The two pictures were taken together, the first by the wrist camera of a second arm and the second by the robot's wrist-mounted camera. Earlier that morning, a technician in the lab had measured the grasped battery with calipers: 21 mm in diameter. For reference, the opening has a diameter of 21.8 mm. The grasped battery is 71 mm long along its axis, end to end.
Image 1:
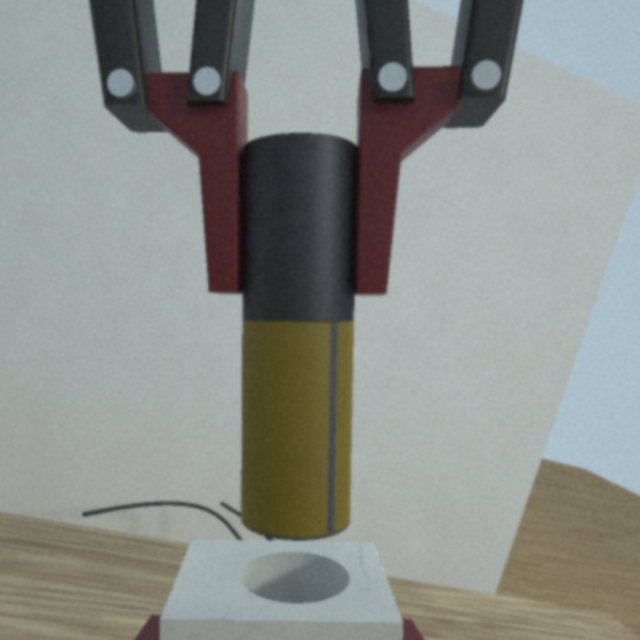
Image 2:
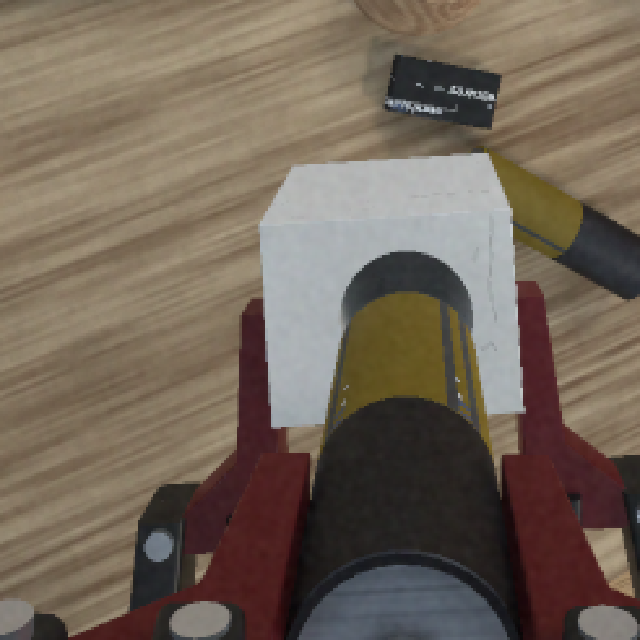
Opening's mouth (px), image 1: (294, 575)
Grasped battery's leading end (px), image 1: (295, 520)
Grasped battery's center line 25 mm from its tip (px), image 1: (296, 391)
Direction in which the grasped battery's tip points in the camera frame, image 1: [-0.01, 1.00, 0.08]
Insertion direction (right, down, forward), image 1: [-0.01, 1.00, 0.08]
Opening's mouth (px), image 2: (406, 318)
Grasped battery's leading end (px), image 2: (407, 359)
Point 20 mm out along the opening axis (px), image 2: (406, 365)
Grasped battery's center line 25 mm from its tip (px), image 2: (406, 434)
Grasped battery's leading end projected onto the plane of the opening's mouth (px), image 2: (407, 331)
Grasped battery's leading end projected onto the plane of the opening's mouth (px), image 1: (294, 580)
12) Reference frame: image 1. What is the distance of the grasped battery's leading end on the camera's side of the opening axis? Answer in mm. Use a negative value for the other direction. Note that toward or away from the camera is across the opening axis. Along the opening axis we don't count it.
2.2
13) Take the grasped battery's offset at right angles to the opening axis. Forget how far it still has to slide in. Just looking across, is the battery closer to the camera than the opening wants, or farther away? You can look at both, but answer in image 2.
farther away
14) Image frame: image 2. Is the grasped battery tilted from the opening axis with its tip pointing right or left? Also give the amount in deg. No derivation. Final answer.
0 deg
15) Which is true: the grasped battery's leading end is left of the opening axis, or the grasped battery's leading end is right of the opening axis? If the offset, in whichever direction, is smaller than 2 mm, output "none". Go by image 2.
none
